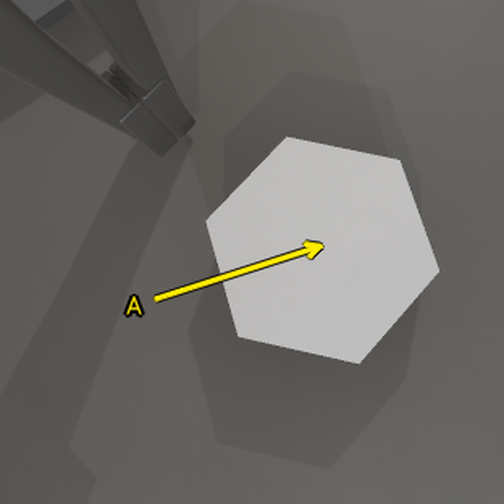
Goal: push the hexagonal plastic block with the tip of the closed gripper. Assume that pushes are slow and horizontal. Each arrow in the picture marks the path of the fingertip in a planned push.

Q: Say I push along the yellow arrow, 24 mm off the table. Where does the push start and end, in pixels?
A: From [156, 298] to [320, 246]

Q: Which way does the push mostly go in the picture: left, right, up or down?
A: right

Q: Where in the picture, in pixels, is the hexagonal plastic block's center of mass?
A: [322, 250]

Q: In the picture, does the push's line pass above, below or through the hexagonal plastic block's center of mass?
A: Through it

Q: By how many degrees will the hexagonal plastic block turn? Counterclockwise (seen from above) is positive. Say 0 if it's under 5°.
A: 0
